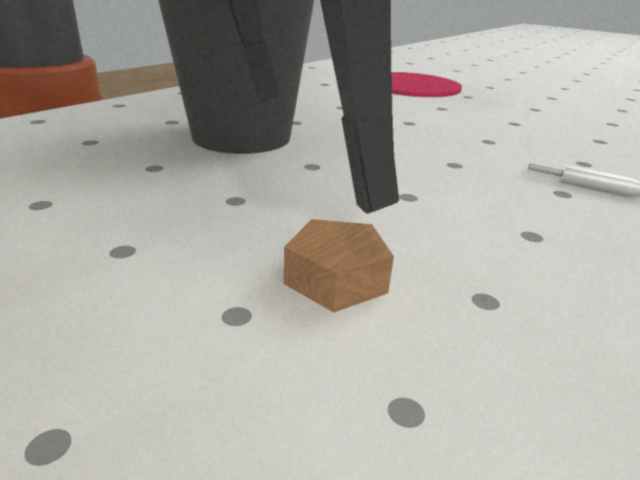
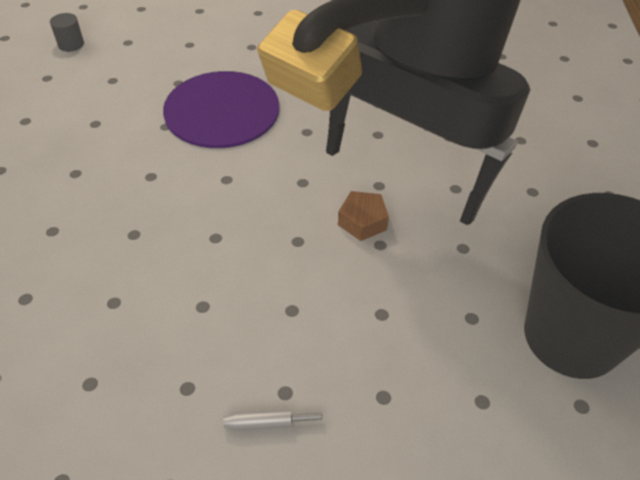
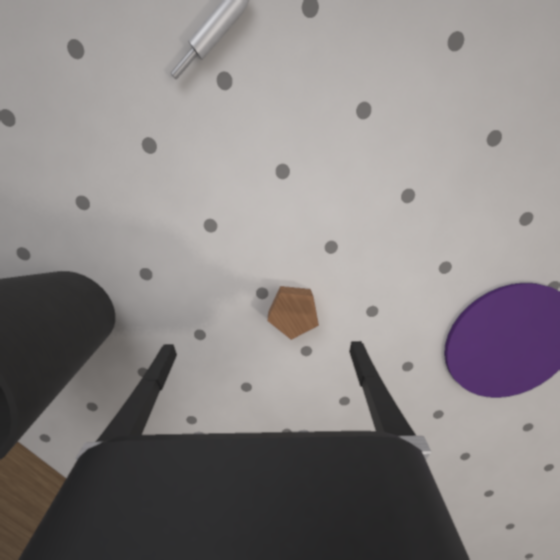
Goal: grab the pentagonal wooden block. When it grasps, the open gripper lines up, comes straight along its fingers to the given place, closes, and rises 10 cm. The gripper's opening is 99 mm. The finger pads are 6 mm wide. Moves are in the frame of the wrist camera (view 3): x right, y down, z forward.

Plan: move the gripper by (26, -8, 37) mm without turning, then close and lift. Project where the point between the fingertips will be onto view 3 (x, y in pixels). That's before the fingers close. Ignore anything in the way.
(302, 322)

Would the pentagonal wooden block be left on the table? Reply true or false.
false

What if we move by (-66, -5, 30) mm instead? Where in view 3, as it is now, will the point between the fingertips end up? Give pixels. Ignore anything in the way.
(169, 328)

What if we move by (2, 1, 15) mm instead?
(267, 343)
